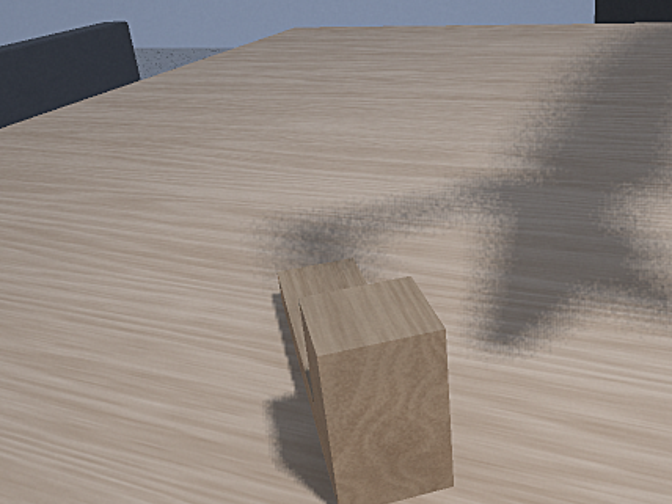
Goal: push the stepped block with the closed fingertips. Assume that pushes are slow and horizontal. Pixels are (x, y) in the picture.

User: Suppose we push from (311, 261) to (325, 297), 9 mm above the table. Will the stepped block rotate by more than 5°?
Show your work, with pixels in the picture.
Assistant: In the picture, it goes mostly down.
The center of mass is at (357, 362). Projected to the push's height, it's at (359, 385).
The push's line passes through the center of mass.
Pushing down, through the center of mass, slides it with almost no turn.
Answer: No
